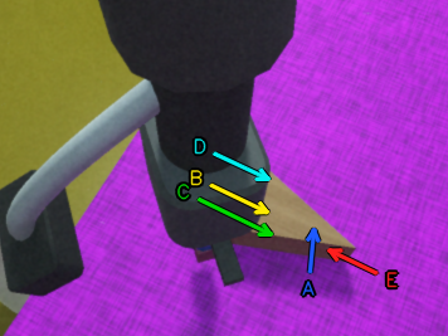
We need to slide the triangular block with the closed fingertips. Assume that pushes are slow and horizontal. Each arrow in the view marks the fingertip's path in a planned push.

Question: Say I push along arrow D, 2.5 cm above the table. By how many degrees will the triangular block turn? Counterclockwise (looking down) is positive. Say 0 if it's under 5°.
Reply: -19
